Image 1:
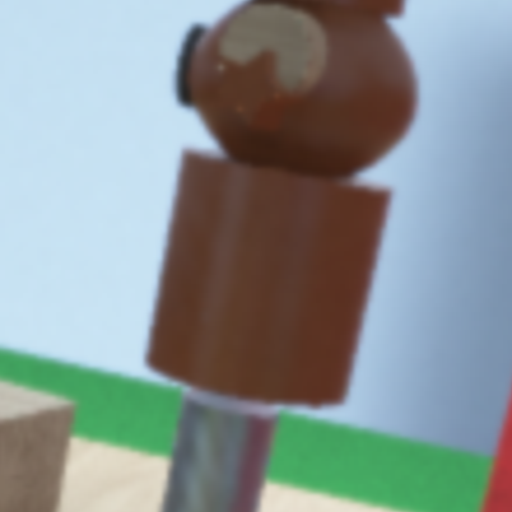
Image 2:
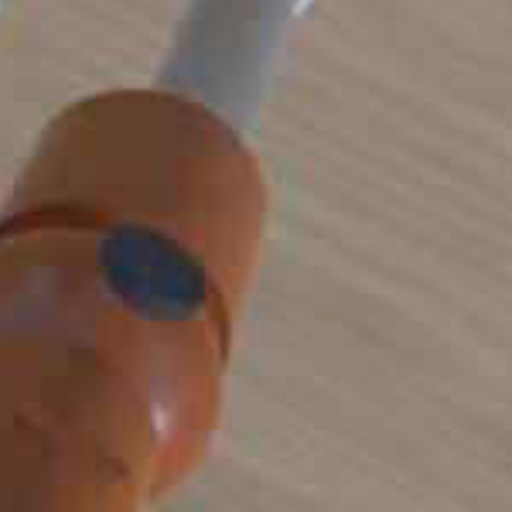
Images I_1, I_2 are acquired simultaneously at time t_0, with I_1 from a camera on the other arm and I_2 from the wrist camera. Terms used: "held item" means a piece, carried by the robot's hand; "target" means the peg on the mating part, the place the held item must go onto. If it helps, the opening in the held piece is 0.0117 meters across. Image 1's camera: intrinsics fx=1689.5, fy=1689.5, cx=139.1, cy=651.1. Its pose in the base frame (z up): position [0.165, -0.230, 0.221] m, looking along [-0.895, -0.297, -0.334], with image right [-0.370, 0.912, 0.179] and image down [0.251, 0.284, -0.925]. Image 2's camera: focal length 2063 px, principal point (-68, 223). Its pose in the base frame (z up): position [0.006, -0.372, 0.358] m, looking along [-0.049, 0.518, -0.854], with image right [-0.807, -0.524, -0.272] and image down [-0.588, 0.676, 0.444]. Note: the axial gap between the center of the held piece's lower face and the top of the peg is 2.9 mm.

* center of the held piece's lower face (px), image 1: (244, 381)
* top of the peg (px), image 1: (231, 402)
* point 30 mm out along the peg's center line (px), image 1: (286, 133)
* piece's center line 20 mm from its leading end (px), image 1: (280, 202)
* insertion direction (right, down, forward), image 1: [-0.18, 0.93, 0.33]
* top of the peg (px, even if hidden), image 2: (169, 187)
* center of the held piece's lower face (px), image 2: (142, 203)
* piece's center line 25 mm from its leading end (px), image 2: (87, 333)
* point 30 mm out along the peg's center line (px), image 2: (106, 345)
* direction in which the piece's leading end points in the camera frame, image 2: [0.27, -0.44, 0.86]
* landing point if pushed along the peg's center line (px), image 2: (148, 189)
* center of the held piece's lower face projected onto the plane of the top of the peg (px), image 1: (239, 406)

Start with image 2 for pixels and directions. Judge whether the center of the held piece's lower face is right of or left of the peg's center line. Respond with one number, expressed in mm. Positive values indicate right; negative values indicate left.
-1.8

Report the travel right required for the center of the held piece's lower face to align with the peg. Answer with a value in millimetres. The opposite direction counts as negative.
+1.8

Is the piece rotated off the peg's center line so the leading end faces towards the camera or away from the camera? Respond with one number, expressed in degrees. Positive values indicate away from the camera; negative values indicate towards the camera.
0

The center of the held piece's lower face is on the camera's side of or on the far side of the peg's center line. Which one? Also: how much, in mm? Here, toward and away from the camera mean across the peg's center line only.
1.0 mm to the far side

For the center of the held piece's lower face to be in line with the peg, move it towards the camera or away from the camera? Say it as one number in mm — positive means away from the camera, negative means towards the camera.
-1.0
